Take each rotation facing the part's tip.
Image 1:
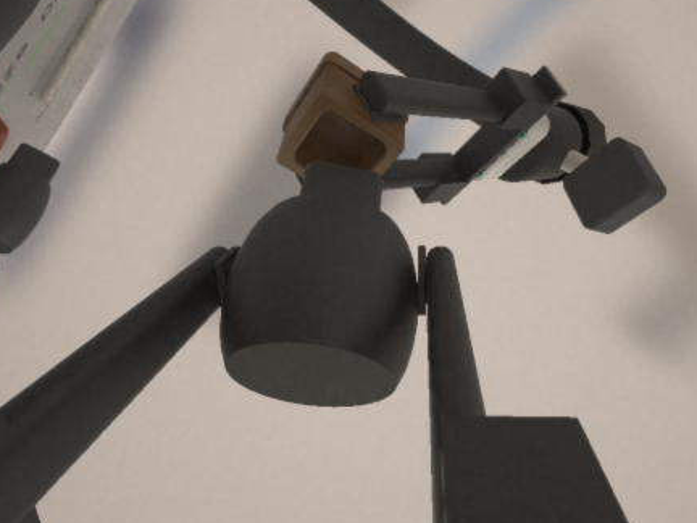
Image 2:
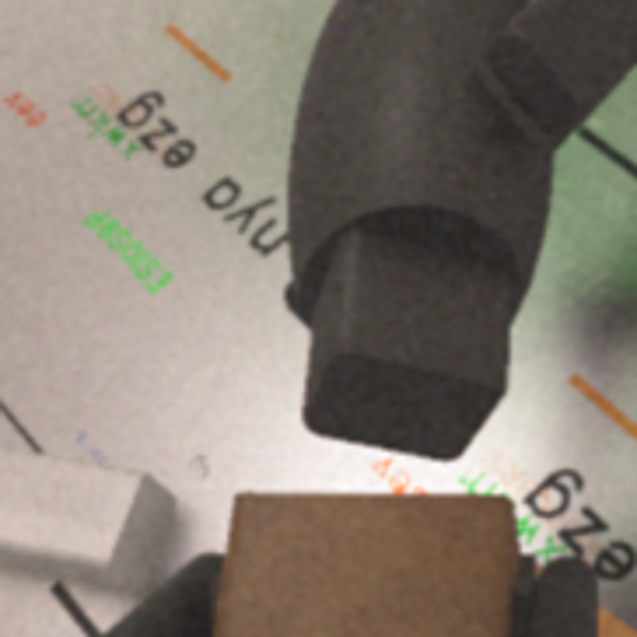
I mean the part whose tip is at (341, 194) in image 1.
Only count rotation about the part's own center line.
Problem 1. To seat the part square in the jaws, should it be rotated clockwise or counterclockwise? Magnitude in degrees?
Clockwise, 14.3°
